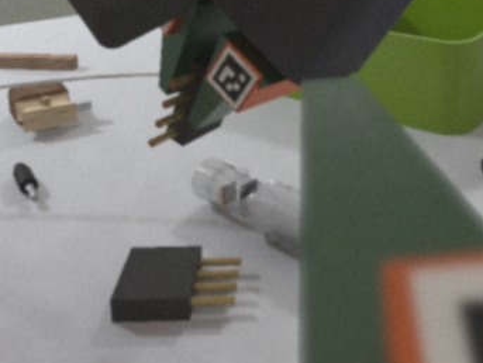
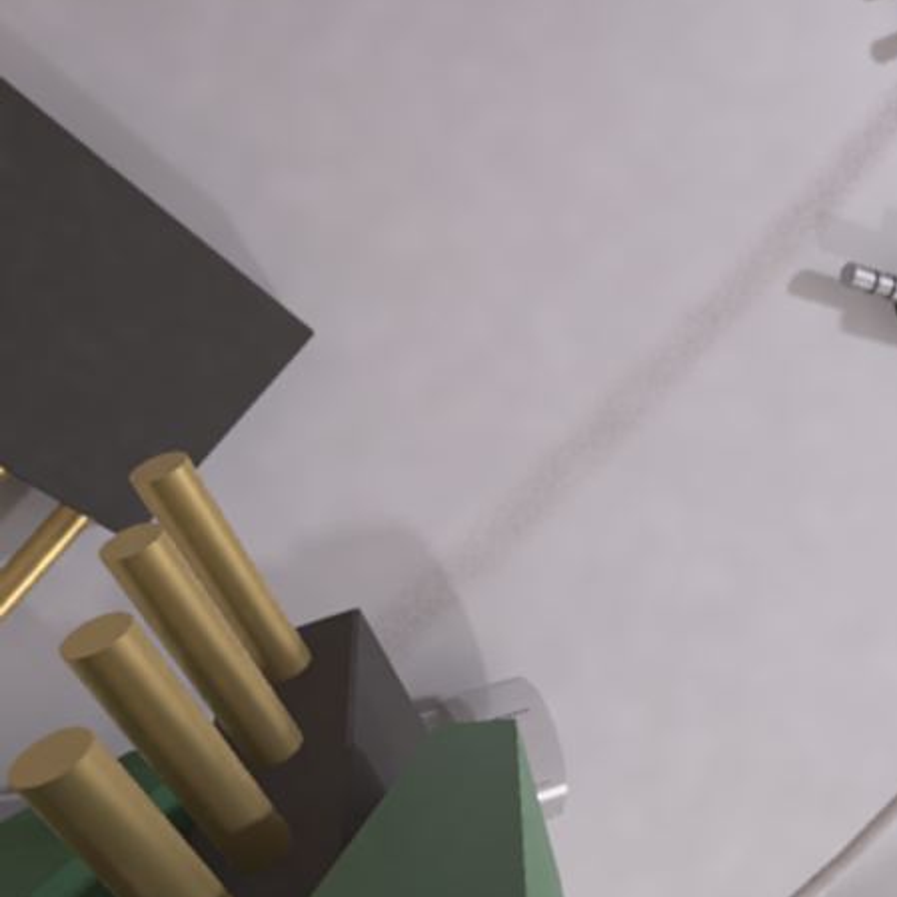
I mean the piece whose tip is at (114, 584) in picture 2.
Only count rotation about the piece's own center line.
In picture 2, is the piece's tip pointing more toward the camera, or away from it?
toward
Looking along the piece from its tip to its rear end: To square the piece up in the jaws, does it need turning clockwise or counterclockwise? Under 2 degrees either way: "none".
clockwise
